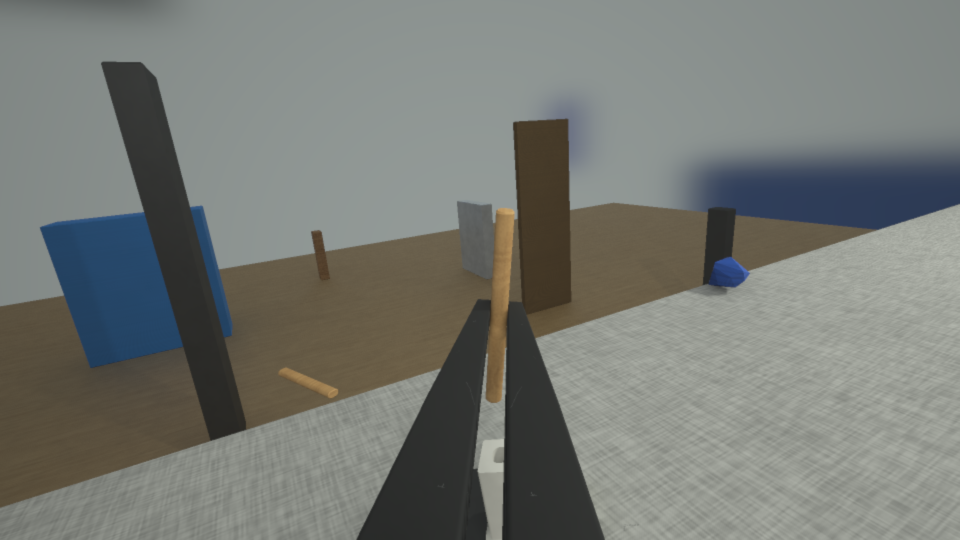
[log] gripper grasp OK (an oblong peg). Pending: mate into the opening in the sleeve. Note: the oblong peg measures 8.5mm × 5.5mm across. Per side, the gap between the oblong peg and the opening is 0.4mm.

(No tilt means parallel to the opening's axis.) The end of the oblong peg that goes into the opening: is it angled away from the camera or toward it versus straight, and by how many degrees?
Away from the camera, 3°

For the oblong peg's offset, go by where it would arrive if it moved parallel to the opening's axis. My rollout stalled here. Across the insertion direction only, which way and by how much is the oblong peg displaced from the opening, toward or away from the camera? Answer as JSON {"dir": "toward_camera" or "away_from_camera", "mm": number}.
{"dir": "toward_camera", "mm": 12.5}

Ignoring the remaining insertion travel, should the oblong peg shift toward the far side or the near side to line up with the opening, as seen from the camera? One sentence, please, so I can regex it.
It should shift toward the far side.

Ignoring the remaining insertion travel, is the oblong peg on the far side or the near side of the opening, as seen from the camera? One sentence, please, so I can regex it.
It is on the near side.

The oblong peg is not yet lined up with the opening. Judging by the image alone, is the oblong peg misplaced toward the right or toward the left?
Toward the right

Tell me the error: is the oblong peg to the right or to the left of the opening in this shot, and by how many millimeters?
To the right, 1.3 millimeters

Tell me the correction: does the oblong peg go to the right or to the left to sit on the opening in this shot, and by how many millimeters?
To the left, 1.3 millimeters

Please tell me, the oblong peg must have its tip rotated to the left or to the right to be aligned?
To the right.

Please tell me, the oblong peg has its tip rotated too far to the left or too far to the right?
Too far to the left.
